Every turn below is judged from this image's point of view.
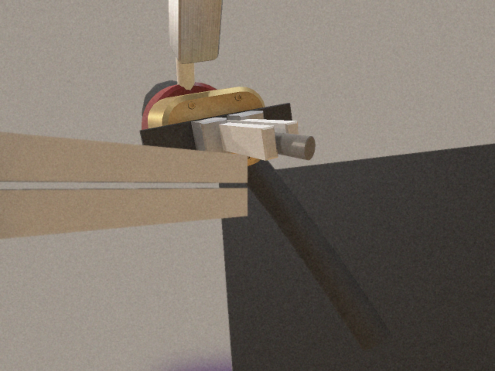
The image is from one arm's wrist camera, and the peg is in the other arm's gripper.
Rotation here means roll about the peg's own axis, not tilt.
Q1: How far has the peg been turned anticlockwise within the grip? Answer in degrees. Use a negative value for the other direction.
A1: -16
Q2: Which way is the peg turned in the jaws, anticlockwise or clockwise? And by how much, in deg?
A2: 16° clockwise
